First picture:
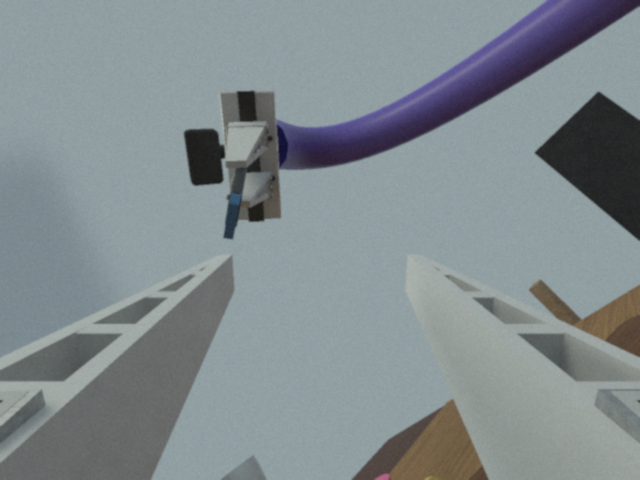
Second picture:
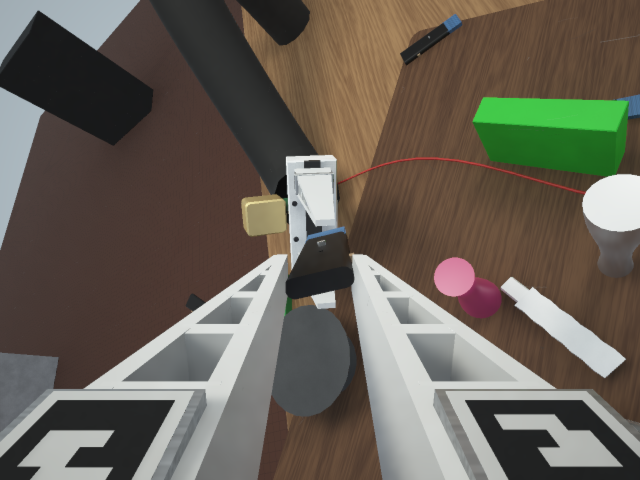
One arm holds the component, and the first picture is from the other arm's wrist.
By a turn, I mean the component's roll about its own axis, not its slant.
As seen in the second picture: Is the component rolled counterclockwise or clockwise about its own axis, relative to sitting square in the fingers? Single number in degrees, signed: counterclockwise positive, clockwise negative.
15
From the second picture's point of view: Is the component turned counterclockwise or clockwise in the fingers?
Counterclockwise
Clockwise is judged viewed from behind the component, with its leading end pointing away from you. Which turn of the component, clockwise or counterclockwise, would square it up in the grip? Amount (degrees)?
15° clockwise
